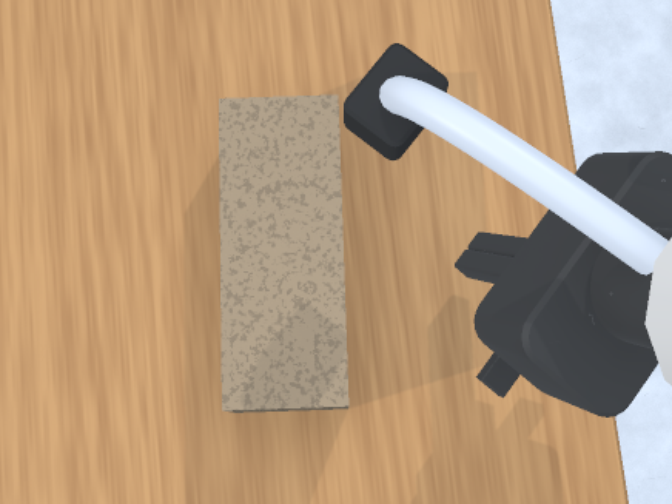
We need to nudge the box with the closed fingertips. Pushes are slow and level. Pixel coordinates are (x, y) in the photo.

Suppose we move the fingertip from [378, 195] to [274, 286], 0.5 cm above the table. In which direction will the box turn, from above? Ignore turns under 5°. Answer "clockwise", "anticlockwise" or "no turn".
no turn
